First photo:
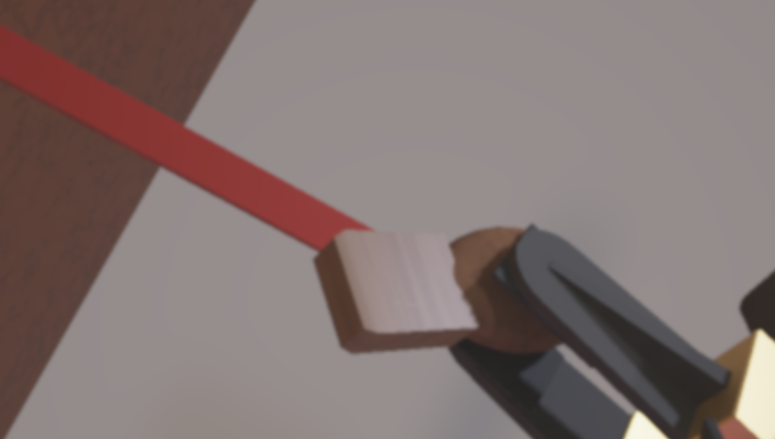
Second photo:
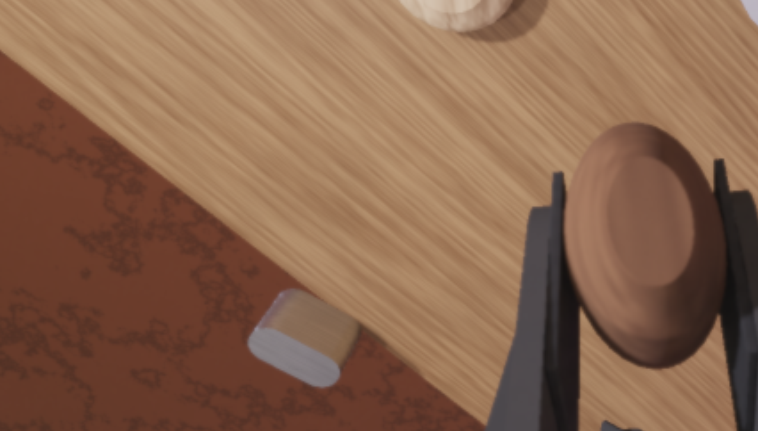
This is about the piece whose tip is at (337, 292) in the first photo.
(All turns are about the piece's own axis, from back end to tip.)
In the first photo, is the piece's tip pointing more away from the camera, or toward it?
Toward

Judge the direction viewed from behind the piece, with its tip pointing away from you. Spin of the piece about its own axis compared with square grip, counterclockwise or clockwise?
Counterclockwise

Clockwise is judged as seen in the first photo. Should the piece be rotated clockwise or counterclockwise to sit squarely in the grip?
Counterclockwise

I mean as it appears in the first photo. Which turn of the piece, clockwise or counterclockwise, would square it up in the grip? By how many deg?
Counterclockwise, 6°
